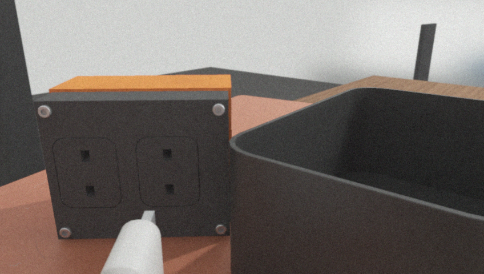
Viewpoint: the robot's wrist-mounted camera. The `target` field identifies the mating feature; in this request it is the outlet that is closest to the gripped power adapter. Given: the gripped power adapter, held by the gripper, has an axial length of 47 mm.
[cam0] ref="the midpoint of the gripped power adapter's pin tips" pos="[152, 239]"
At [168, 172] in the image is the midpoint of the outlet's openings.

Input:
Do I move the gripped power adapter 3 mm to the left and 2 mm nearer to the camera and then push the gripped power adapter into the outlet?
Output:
Yes. It's already straight, so go ahead.

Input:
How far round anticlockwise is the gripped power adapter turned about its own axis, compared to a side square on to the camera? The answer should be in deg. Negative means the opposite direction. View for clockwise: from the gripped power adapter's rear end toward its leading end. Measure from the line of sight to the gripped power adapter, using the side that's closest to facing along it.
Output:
19
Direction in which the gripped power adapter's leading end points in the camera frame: [-0.04, -0.32, 0.95]
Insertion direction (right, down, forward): [-0.04, -0.32, 0.95]
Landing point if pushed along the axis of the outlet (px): [172, 177]
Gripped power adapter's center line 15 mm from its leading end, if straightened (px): [145, 261]
